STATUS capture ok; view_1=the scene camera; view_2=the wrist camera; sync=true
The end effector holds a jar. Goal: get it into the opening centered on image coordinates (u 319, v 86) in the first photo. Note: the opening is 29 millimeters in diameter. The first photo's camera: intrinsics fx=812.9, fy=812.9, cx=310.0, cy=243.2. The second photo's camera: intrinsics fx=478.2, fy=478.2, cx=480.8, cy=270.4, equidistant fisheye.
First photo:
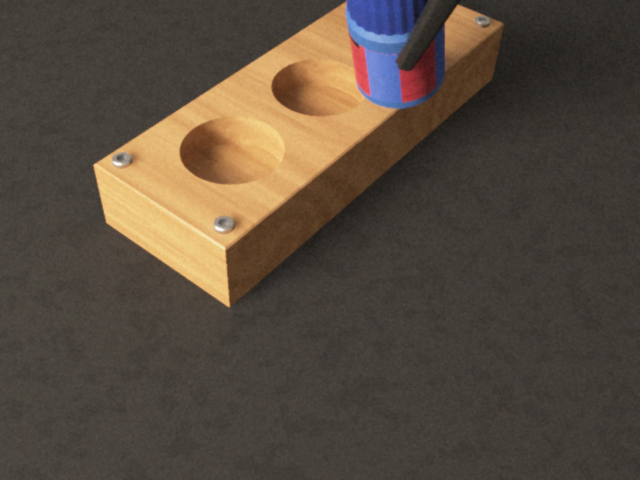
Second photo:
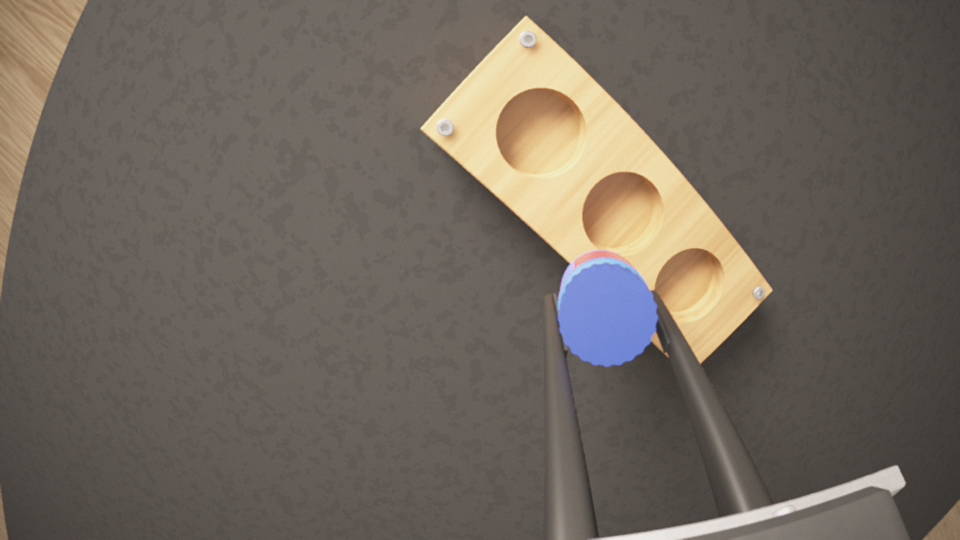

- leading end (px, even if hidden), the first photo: (400, 78)
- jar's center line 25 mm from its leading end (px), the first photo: (395, 14)
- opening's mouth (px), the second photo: (623, 214)
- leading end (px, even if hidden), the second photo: (600, 288)
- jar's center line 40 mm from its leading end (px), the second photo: (607, 317)
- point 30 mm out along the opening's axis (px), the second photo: (656, 238)
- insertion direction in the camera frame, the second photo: [-0.02, -0.32, 0.95]
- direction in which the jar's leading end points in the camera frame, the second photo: [0.20, -0.14, 0.97]
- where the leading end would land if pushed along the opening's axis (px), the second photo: (593, 278)
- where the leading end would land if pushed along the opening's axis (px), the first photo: (397, 103)
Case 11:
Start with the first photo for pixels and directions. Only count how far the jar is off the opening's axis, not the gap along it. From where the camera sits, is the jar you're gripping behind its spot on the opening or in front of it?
In front
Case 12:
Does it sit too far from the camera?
No.
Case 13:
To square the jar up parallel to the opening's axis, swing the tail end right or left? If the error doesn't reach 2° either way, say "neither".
right
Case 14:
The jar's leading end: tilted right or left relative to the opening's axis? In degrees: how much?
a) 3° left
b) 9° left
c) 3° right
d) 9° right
d
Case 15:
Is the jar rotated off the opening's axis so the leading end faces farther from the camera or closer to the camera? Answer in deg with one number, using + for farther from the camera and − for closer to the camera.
14
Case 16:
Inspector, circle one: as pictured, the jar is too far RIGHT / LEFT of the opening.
Right
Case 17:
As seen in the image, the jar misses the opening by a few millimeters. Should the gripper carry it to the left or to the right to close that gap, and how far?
To the left, 23.6 mm
